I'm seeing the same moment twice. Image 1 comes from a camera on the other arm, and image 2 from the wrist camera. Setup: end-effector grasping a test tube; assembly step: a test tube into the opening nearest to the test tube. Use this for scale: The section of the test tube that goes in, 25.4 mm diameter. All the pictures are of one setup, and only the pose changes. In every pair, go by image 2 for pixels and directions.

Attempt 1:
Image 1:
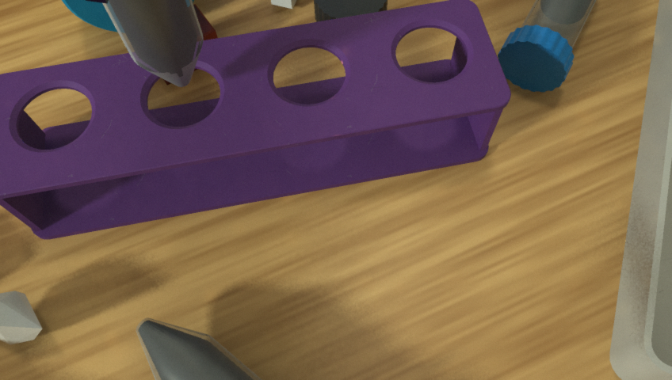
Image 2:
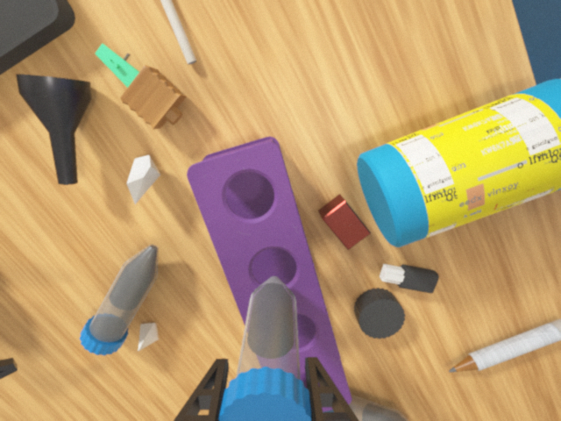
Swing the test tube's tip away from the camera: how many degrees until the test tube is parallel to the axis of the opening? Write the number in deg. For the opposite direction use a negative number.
2

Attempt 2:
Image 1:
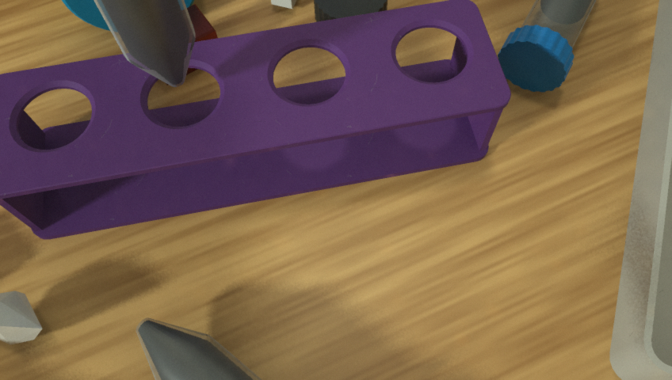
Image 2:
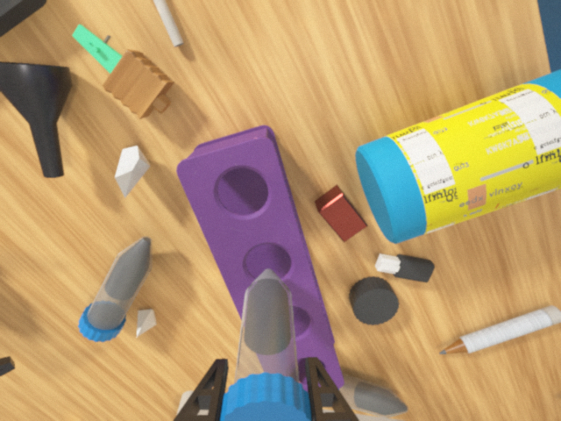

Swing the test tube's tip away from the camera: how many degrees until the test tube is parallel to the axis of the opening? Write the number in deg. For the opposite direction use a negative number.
0
